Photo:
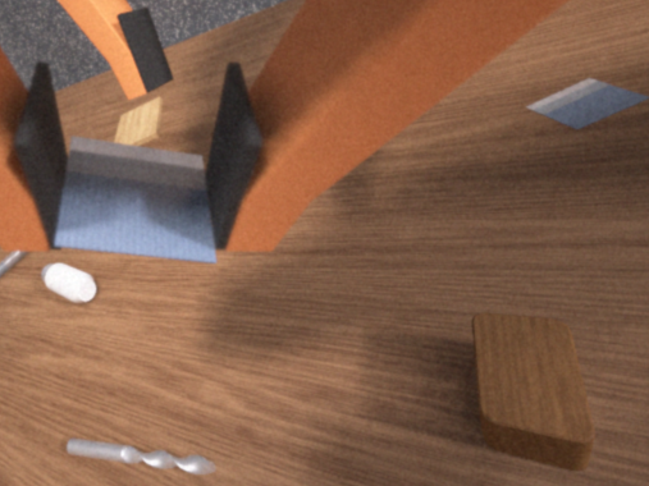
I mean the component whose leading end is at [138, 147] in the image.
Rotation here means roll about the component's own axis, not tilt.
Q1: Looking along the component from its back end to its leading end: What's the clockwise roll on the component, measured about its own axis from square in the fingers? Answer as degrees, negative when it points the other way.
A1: 12
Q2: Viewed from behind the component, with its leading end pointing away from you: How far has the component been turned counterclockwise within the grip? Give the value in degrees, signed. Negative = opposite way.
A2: -12
